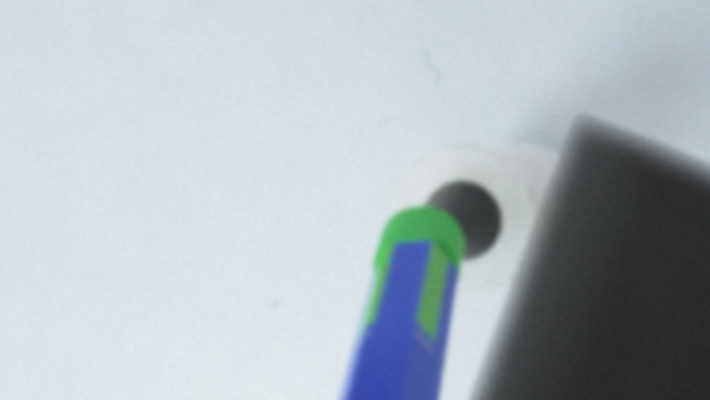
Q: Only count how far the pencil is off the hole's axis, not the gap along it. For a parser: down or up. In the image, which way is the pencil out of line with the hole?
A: down
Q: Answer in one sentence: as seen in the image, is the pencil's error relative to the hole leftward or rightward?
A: Its error is leftward.
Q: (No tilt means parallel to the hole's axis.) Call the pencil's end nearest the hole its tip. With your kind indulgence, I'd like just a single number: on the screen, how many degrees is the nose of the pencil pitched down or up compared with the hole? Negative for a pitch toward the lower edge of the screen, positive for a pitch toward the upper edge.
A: +21°
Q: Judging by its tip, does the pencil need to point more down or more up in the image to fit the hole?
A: down
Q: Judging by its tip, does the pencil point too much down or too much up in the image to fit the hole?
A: up
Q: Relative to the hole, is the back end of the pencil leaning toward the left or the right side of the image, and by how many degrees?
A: Toward the right side, 8 degrees
